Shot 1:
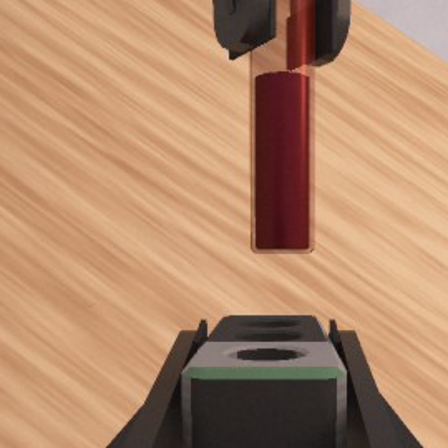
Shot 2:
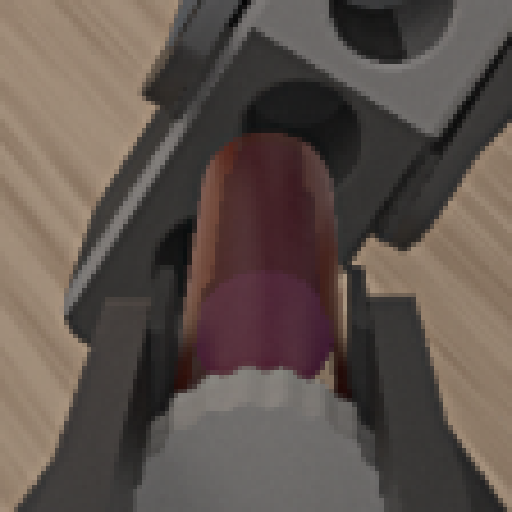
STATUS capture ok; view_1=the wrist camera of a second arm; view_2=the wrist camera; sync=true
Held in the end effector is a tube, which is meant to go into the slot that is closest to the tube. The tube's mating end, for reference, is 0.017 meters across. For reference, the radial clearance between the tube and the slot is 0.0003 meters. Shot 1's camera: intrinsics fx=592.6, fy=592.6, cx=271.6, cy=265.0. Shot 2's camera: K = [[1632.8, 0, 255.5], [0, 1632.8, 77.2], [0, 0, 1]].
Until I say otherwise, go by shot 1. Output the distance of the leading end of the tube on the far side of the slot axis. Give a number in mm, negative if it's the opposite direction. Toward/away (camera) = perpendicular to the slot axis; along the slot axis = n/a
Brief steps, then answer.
Shot 1: tip at (282, 252), slot at (268, 335)
Shot 2: tip at (267, 191), slot at (300, 141)
Let g be the gap along the axis, d the offset away from shot 1's camera, and s the offset to the right in shot 1
s ≈ 3.8 mm
In shot 1 it looks 21.7 mm out along the axis: 0.99 g + 0.16 d = 21.7
In shot 2 it looks 6.4 mm out along the axis: 0.3 g + 0.79 d - 0.54 s = 6.4
Solving: g = 21.5 mm, d = 2.5 mm
So: +2.5
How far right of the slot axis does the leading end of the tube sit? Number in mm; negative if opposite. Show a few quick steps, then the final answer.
Tip at (282, 252), slot at (268, 335)
Gap along the axis ≈ 21.6 mm
Pushed straight in, it lands at (282, 333)
Its miss has a component of 14.6 px right
Scale that way ≈ 3.78 px/mm
Offset = 14.6 / 3.78 = 3.9 mm
So: +3.9
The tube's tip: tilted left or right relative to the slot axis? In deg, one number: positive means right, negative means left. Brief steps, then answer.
Tip at (282, 252)
50 mm back along its center line: (282, 61)
If it were straight, that would be at (282, 61)
The difference has a component of 0.2 px left
At about 3.82 px/mm, that's 0.2 / 3.82 = 0.1 mm
Its rear end leans asin(0.1 / 50) = 0° that way
So: 0
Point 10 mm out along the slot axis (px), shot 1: (267, 297)
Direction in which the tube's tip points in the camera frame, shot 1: [0.00, 1.00, 0.04]
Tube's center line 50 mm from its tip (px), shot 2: (263, 354)
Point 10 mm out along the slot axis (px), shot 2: (301, 163)
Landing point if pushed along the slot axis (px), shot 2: (268, 142)
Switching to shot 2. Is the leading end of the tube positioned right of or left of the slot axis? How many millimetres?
Left, 4.6 mm
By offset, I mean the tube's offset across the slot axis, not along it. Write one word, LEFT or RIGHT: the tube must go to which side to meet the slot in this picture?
RIGHT
